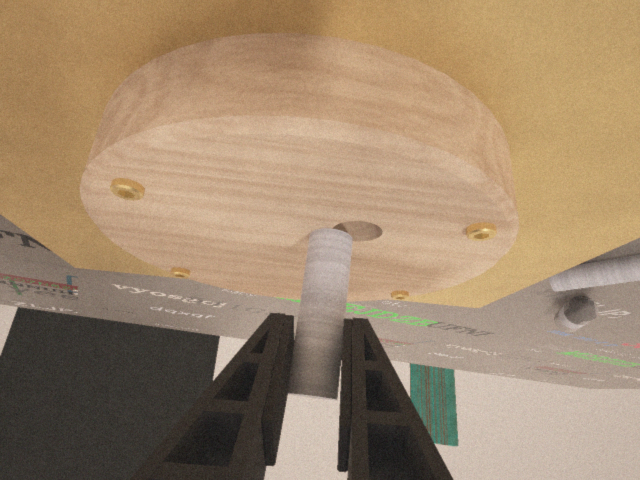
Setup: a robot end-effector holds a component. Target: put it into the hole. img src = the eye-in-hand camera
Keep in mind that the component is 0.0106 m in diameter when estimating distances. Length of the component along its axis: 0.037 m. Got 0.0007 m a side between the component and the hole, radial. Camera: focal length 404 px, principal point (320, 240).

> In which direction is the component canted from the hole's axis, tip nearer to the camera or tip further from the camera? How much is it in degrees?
Further, 1°

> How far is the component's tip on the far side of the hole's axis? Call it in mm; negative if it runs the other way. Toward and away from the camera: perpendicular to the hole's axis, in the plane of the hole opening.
3.5

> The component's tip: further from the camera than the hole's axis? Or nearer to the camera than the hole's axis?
Further

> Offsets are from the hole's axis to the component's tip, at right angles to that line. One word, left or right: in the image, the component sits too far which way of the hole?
left

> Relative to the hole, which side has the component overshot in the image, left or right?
Left

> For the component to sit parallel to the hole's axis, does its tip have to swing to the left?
Yes

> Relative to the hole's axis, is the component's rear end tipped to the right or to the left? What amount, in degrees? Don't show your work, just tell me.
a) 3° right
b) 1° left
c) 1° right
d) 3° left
d
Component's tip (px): (331, 237)
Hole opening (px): (357, 231)
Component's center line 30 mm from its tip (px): (316, 364)
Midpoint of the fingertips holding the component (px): (318, 336)
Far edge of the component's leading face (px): (331, 246)
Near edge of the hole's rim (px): (358, 221)
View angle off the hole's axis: 66°
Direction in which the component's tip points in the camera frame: [0.12, -0.91, 0.40]
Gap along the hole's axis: 0.4 mm
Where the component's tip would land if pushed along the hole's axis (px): (331, 236)
